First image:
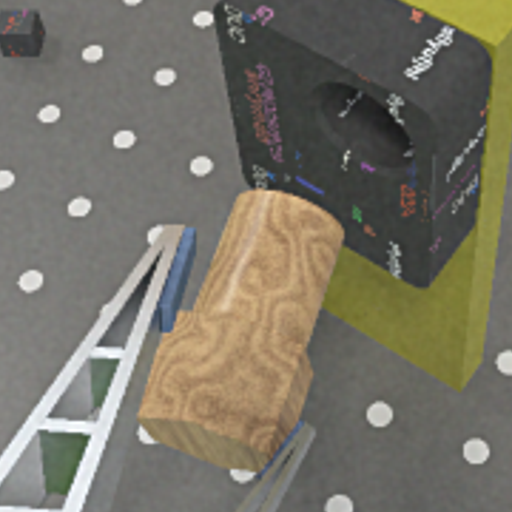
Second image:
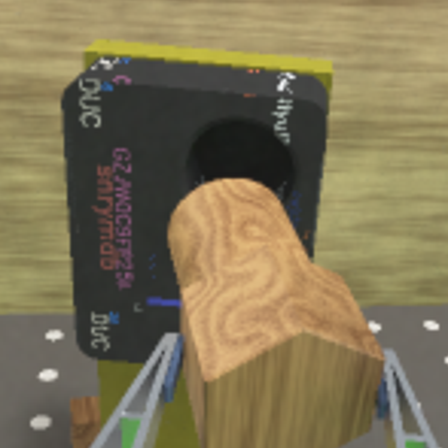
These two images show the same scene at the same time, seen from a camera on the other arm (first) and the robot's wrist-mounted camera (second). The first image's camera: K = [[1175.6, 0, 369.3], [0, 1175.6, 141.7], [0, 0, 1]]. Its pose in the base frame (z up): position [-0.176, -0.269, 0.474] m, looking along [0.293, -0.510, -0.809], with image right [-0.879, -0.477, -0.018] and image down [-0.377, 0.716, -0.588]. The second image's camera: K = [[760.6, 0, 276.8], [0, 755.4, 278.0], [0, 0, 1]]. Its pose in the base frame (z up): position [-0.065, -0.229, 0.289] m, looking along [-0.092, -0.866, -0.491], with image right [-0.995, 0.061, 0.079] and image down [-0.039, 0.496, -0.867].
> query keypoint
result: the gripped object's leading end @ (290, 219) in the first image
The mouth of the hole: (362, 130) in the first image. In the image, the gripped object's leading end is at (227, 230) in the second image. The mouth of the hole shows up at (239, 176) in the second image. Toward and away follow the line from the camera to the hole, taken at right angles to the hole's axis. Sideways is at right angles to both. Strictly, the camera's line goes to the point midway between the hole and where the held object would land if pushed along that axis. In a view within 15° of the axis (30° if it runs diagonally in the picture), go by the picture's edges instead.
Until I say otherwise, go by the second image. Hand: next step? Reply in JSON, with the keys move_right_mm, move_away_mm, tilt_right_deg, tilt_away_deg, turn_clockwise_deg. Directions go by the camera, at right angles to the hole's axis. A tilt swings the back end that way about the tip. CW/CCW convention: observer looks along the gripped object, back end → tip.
{"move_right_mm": -0.5, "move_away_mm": -1.2, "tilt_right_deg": -18, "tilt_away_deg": -3, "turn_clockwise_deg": 0}
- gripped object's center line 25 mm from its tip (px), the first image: (259, 301)
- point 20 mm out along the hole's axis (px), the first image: (321, 178)
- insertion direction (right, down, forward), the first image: [0.57, -0.67, 0.48]
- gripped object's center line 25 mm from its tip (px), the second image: (248, 287)
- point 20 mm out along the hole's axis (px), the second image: (232, 203)
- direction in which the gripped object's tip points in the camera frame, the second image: [-0.25, -0.59, 0.77]
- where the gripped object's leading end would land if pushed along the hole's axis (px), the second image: (239, 180)
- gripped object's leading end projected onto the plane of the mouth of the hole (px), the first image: (363, 133)
